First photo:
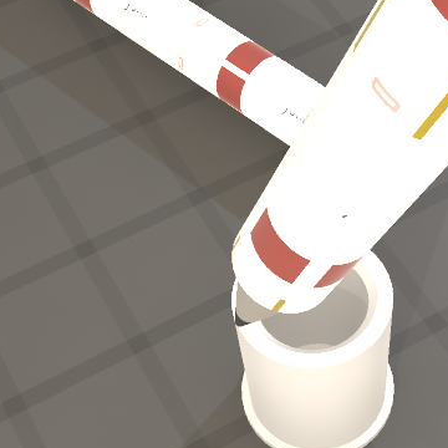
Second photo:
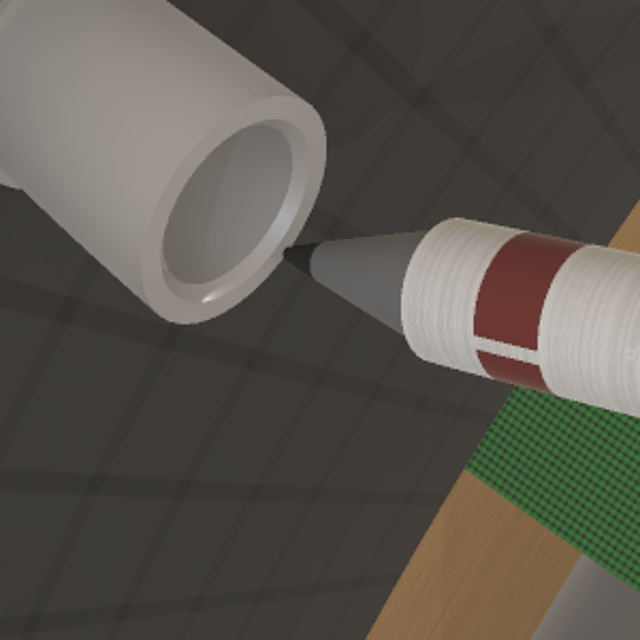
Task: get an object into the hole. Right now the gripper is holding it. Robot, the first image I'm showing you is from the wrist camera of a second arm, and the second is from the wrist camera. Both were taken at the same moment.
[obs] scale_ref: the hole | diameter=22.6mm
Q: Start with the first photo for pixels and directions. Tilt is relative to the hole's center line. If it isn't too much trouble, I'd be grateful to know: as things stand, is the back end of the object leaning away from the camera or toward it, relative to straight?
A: Toward
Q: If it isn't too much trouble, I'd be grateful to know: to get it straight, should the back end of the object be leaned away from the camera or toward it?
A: Away
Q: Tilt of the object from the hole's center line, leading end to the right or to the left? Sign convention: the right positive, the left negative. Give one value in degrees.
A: -19
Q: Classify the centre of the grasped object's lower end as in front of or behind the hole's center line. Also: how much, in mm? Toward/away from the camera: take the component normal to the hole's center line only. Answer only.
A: in front, 4 mm
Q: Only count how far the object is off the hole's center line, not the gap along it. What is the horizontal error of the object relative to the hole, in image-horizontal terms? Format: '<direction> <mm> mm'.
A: left 15 mm
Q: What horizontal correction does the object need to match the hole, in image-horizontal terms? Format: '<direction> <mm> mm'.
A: right 15 mm
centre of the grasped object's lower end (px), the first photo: (239, 322)
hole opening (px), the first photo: (312, 296)
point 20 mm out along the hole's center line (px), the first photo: (308, 237)
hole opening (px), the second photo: (237, 212)
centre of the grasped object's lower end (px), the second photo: (287, 253)
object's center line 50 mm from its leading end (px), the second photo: (583, 322)
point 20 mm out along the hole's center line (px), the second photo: (343, 294)
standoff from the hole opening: 0 mm
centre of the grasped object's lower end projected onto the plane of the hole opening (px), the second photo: (285, 251)
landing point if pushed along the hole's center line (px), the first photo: (239, 323)
